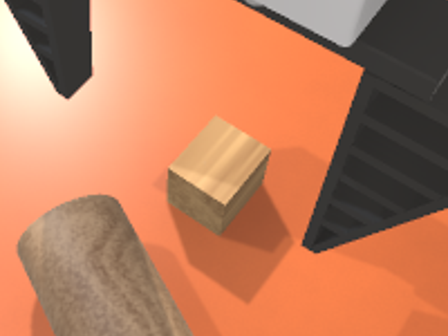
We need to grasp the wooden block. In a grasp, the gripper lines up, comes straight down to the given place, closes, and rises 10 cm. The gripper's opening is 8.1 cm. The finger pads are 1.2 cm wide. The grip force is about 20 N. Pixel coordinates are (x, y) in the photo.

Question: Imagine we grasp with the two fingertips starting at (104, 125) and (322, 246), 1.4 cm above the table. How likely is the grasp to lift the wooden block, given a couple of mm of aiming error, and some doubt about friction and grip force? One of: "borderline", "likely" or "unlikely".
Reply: likely
